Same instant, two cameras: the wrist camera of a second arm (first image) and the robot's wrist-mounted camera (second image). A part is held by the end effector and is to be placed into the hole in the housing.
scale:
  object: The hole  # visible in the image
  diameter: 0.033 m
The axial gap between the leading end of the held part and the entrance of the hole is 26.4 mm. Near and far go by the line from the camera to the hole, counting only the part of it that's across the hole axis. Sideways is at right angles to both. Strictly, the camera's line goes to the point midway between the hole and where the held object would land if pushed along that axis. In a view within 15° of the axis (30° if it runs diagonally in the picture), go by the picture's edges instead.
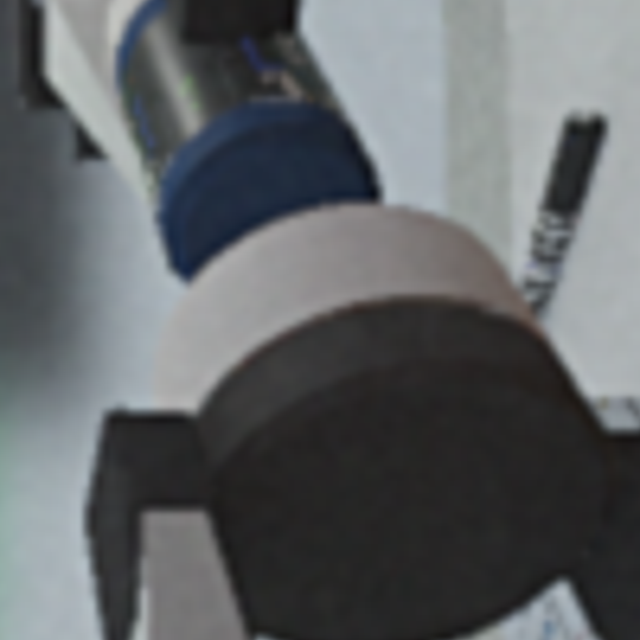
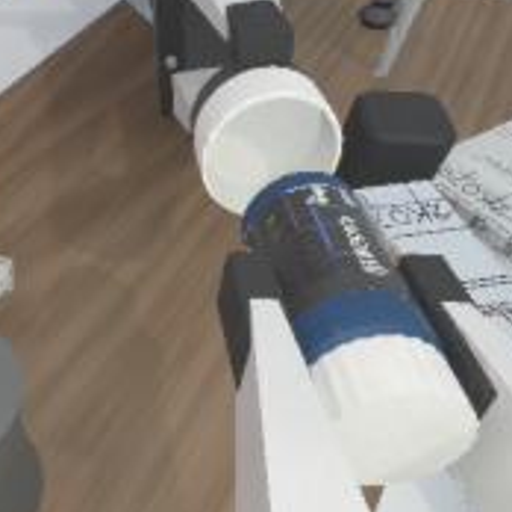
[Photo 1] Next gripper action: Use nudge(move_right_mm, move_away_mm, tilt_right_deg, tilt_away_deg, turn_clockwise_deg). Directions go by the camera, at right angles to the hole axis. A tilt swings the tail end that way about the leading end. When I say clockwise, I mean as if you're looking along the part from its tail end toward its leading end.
nudge(0.0, 0.0, 0, 0, 0)
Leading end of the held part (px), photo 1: (275, 229)
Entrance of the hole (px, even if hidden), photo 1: (328, 357)
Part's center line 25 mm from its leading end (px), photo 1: (235, 133)
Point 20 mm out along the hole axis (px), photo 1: (286, 257)
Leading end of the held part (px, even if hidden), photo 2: (294, 215)
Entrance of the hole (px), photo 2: (270, 159)
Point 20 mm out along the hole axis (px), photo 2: (288, 200)
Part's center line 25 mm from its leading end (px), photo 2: (324, 283)
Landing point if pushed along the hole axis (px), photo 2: (270, 159)
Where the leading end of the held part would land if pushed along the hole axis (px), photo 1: (328, 357)
